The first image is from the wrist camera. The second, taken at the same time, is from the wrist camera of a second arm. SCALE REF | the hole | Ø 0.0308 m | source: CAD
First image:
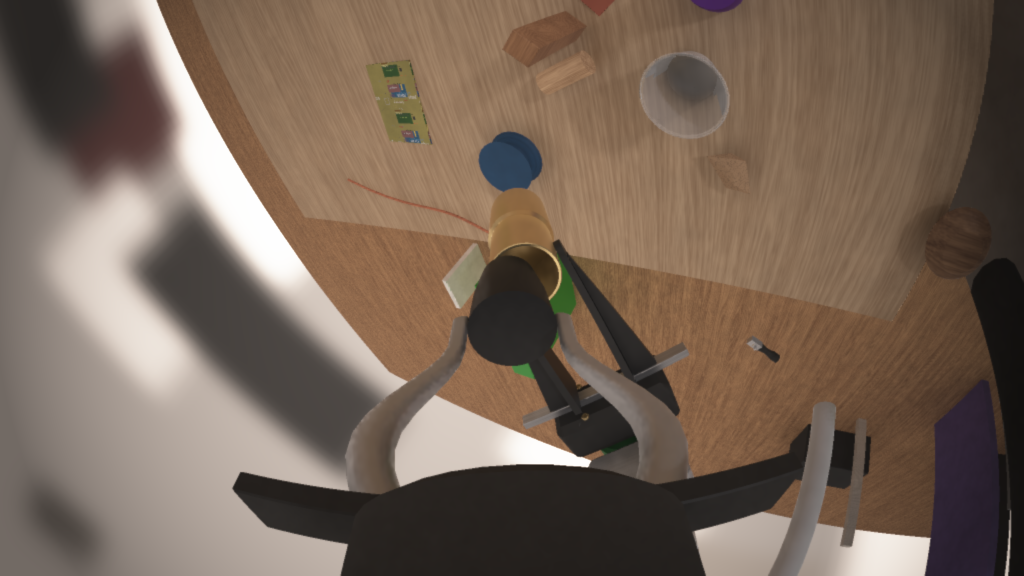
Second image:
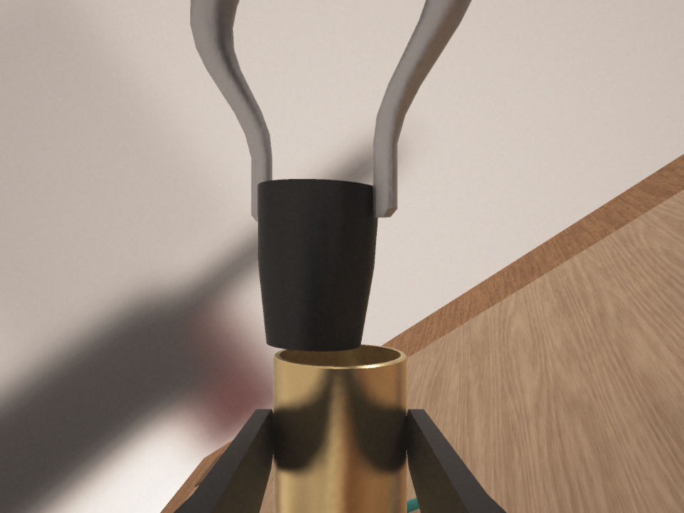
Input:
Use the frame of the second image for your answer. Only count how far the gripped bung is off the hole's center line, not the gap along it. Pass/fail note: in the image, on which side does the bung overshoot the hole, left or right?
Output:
Left
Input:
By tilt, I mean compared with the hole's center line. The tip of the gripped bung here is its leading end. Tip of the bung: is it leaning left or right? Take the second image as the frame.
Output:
Left.
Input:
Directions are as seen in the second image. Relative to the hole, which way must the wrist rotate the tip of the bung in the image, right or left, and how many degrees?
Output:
Right, 1.9 degrees
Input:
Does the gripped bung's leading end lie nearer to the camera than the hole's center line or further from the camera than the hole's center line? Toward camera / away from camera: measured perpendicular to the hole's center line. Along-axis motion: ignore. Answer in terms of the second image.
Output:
further
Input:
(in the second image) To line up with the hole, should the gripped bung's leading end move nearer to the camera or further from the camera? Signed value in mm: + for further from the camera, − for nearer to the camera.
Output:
-4
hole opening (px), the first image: (525, 277)
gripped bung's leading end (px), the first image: (508, 280)
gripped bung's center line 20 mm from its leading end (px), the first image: (510, 302)
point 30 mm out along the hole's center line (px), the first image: (529, 312)
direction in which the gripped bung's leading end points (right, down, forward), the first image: [-0.04, -0.45, 0.89]
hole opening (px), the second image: (340, 353)
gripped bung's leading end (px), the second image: (313, 343)
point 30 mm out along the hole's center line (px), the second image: (340, 235)
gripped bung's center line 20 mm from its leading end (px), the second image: (316, 266)
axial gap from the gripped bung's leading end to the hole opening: 2 mm
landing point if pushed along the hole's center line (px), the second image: (313, 351)
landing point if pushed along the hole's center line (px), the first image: (508, 278)
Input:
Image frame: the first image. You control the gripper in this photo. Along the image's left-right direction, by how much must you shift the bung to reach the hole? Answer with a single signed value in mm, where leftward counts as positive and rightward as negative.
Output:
-8 mm
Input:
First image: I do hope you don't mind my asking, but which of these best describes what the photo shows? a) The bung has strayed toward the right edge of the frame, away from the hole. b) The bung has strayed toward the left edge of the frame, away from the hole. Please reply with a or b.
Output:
b
